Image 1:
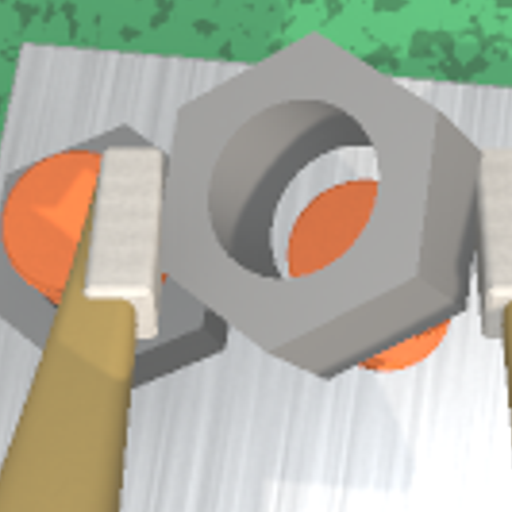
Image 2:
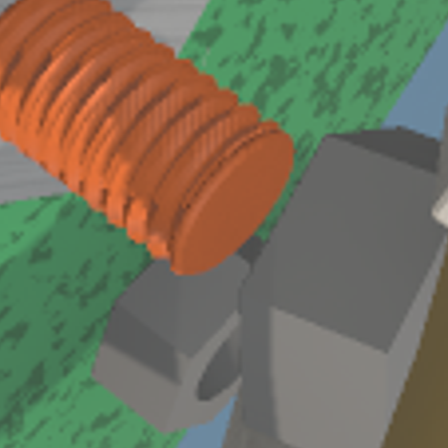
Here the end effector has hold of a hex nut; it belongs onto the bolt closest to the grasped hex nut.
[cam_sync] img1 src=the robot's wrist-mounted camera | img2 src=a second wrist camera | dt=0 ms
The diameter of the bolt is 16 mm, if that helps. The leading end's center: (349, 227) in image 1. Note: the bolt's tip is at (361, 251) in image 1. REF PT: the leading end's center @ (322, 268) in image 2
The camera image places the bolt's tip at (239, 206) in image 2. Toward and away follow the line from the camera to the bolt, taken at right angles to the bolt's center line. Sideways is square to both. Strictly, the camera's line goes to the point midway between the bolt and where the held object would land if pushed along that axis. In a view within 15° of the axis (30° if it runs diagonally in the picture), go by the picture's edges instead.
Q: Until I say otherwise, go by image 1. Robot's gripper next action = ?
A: Swing the hex nut's tail end 14° right and 7° towards the camera, pivoting on its leading end. Then guide it straight on.
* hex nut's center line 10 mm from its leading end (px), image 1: (307, 198)
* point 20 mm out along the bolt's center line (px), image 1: (337, 195)
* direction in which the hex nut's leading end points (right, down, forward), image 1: [0.40, 0.30, 0.87]
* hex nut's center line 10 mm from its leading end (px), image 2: (423, 308)
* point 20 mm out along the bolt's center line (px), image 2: (416, 339)
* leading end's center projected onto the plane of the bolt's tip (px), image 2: (239, 206)
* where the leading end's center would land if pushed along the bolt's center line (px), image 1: (360, 252)
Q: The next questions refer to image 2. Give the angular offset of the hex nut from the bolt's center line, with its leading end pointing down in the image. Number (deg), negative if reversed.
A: 14
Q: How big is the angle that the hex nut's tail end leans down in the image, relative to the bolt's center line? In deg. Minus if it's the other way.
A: -14
